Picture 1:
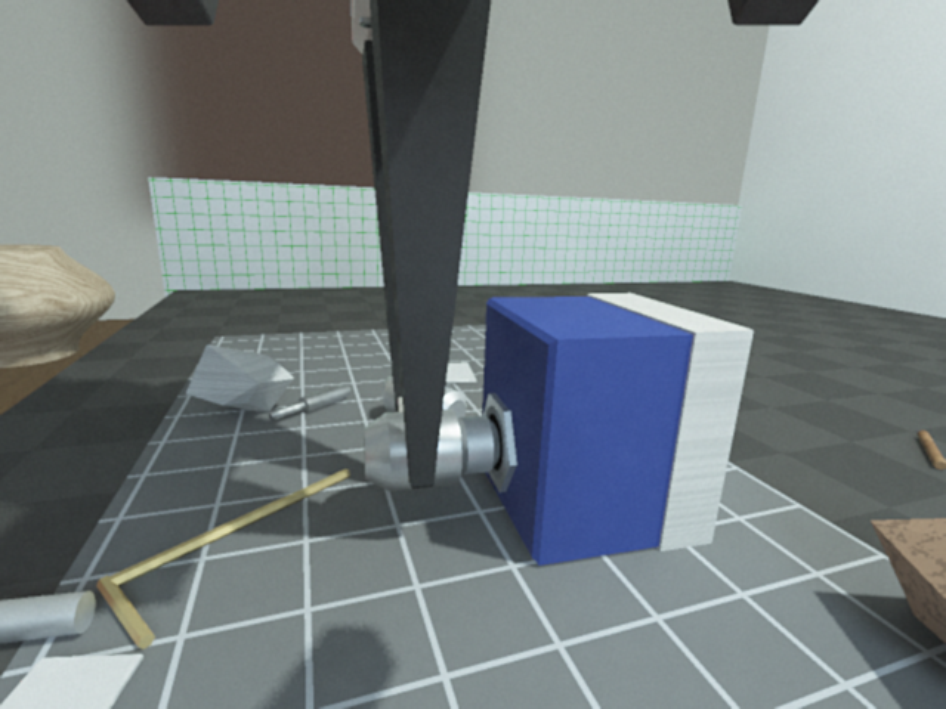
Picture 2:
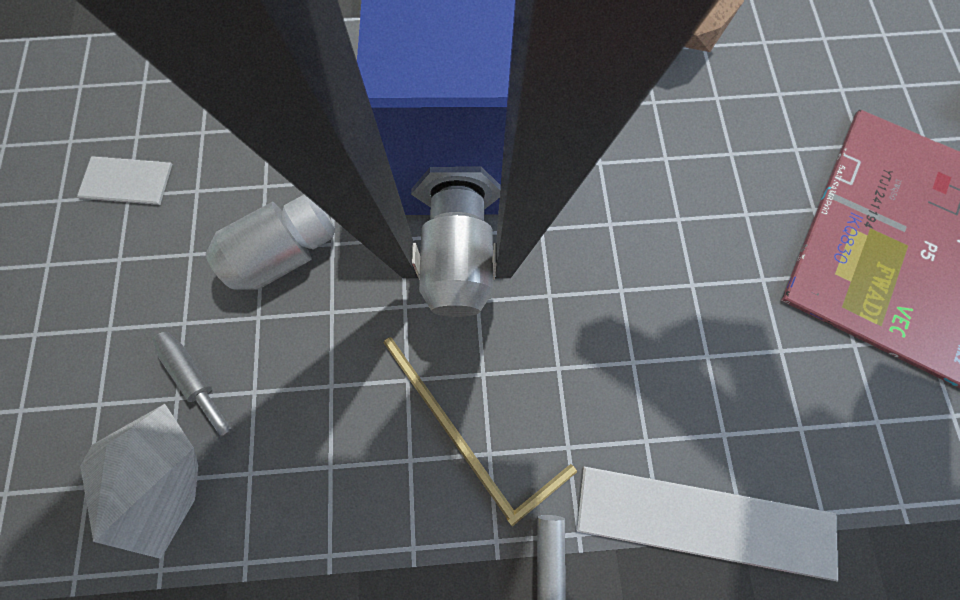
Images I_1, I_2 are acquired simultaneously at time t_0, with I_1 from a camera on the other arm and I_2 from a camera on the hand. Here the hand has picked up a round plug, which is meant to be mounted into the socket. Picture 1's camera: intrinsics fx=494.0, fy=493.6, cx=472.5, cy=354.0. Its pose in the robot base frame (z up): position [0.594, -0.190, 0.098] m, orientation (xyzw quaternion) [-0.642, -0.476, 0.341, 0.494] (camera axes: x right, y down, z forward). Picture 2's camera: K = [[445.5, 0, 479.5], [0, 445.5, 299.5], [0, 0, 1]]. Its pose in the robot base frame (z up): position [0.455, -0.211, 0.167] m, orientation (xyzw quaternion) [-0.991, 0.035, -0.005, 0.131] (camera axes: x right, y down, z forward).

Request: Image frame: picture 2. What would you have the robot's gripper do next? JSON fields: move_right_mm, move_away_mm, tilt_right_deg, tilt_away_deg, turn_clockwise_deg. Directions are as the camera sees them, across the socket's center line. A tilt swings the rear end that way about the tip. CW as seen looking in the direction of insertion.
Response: {"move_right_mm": 0.0, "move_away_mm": -0.3, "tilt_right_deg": 0, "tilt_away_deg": 0, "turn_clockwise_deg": 0}
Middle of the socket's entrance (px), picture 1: (494, 441)
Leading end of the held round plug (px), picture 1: (493, 442)
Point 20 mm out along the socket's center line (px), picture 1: (436, 447)
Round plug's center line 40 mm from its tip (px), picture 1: (373, 452)
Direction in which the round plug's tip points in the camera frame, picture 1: [0.97, -0.04, 0.25]
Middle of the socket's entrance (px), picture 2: (457, 194)
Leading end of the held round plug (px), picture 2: (457, 195)
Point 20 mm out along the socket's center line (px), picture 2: (457, 246)
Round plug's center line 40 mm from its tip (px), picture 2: (456, 303)
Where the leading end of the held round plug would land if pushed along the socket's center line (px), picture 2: (457, 194)
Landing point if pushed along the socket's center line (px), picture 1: (494, 442)
